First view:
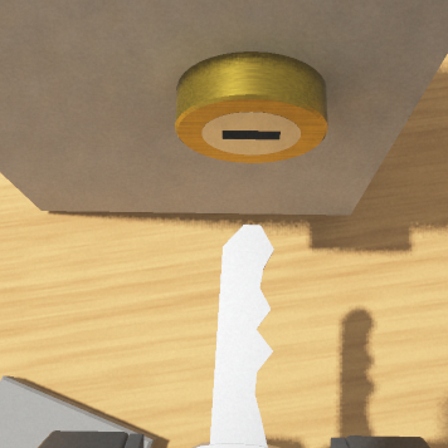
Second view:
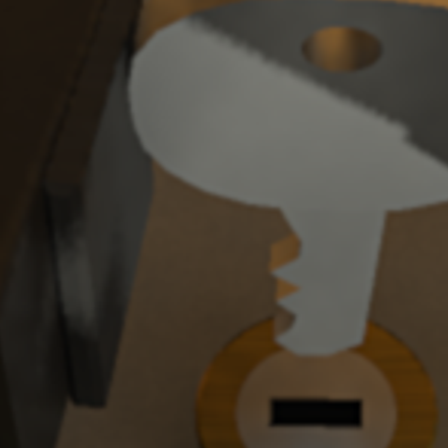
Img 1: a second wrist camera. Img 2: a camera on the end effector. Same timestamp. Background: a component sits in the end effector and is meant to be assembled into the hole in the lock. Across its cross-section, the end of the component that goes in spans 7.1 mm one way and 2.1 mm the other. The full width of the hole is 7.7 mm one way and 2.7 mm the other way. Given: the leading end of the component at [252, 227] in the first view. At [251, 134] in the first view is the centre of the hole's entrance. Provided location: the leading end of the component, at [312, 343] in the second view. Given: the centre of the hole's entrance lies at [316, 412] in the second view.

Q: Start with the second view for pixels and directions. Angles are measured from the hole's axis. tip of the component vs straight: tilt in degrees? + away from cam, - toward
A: -3°
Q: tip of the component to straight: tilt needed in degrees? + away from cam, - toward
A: +3°
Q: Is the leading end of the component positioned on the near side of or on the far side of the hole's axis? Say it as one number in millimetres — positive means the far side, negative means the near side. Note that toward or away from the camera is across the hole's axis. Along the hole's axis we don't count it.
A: 2
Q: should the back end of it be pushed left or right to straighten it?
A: left
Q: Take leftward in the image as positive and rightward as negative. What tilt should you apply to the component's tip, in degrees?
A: -2°
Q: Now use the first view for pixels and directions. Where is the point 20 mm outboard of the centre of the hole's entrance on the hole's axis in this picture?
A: [249, 284]
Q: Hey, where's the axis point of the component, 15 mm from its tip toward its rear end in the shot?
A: [245, 345]
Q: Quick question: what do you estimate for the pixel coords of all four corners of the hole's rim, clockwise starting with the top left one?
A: [221, 129], [280, 130], [279, 139], [222, 138]
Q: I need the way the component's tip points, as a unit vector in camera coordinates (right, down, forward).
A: [0.06, -0.96, 0.28]
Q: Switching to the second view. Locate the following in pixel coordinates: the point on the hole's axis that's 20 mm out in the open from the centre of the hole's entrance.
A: [314, 339]
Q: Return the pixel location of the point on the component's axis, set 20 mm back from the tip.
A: [323, 231]
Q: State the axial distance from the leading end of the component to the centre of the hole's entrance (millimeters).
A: 12
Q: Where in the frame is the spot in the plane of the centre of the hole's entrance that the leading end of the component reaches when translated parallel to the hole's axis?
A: [313, 386]
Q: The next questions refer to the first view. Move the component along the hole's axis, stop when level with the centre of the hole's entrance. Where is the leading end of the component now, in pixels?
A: [252, 142]
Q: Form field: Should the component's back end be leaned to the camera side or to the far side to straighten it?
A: The back end should be leaned 3° to the camera side.
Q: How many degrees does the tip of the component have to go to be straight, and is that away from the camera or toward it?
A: 3°, away from the camera
